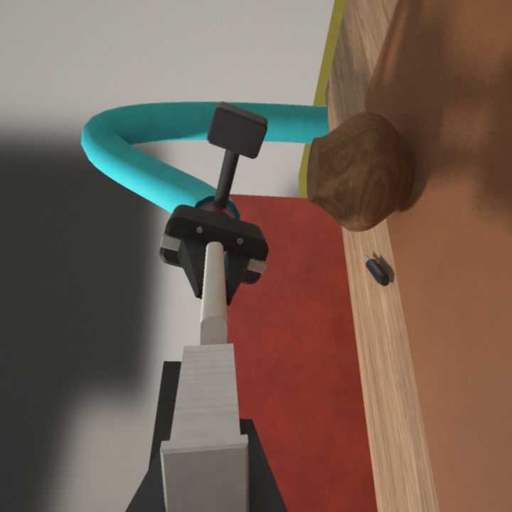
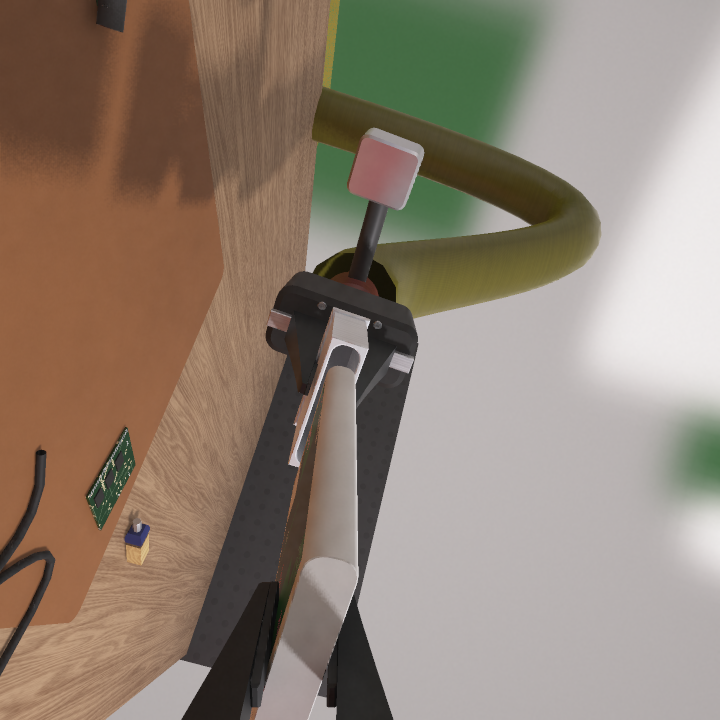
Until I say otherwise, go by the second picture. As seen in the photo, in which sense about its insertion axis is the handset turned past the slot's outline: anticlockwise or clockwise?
anticlockwise

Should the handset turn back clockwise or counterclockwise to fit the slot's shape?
clockwise

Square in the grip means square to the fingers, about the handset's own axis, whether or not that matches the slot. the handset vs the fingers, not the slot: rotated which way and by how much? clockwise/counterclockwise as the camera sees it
clockwise, 15°

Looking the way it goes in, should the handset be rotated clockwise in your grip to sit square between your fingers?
No
